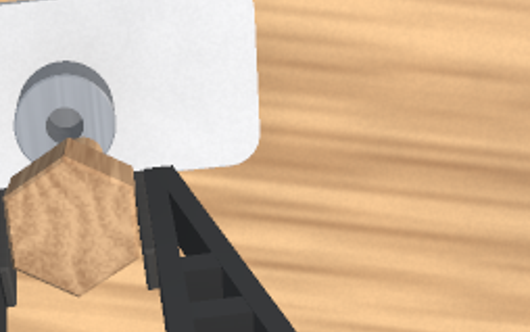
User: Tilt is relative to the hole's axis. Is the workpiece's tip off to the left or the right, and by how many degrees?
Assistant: The right, 3°
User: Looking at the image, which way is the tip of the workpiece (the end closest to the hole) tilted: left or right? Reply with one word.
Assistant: right
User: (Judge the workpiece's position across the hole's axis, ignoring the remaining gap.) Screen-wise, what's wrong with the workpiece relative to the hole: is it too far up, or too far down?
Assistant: It's too far up on the screen.
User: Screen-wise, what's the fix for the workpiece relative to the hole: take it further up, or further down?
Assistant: Take it further down on the screen.
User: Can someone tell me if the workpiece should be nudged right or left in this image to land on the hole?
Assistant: It should be nudged left.
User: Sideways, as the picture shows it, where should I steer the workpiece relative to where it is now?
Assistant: Further left
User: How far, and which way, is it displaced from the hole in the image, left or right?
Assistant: 3.1 mm right
